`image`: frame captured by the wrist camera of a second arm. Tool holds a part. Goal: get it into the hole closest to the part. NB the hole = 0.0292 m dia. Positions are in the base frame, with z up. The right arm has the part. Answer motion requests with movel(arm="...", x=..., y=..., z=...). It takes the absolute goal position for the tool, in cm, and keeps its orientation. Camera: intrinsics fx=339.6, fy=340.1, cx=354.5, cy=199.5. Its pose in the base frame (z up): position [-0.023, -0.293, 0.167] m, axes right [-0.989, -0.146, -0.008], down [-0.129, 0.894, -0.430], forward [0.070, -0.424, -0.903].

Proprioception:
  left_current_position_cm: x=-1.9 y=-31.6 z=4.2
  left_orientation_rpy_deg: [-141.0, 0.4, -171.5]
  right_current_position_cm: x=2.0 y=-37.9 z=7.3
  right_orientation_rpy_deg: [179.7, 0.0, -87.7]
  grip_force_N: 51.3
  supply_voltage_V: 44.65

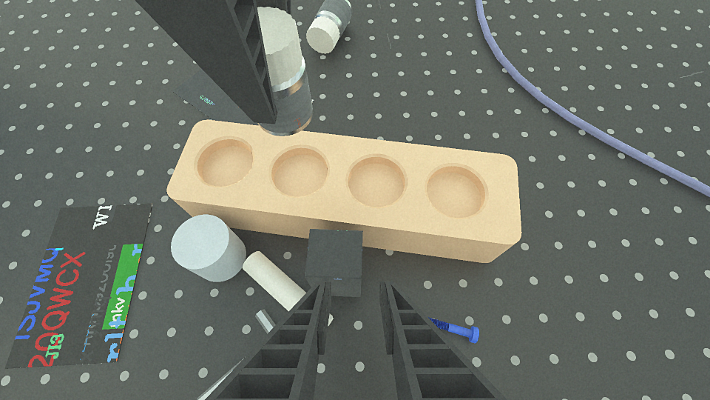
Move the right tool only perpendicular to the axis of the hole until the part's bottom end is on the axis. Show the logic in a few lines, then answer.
Now at x=2.0 y=-37.9 z=7.3
Move by x=0.1 y=0.1 z=0.0
x: 2.0 + 0.1 = 2.1
y: -37.9 + 0.1 = -37.8
z: 7.3 + 0.0 = 7.3
=> movel(arm="right", x=2.1, y=-37.8, z=7.3)
